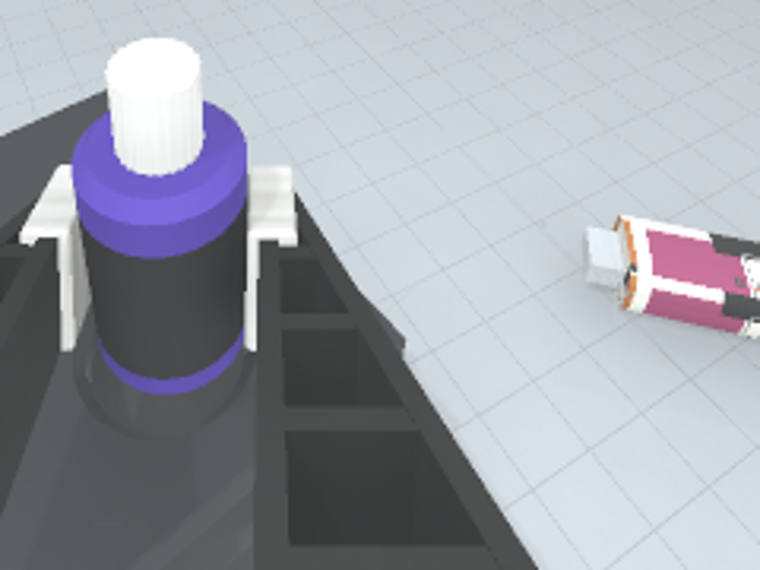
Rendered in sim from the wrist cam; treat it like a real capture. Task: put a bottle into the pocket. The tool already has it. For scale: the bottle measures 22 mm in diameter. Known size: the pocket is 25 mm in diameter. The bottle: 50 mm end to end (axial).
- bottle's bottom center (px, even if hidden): [174, 327]
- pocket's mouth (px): [166, 342]
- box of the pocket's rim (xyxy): [85, 273, 244, 425]
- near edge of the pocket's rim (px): [172, 423]
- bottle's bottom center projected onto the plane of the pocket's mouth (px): [177, 359]
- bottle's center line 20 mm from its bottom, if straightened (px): [167, 238]
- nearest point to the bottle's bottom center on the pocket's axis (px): [163, 310]
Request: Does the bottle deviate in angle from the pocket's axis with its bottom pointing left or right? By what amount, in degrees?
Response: 0°
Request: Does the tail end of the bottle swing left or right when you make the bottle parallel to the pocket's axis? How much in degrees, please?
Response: 0°
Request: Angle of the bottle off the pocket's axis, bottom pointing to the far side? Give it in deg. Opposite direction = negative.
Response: 0
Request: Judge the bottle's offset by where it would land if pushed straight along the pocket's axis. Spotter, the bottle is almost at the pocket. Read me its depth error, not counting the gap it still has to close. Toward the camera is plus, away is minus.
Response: +3.1 mm
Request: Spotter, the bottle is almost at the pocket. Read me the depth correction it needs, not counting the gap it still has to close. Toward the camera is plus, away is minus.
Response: -3.1 mm
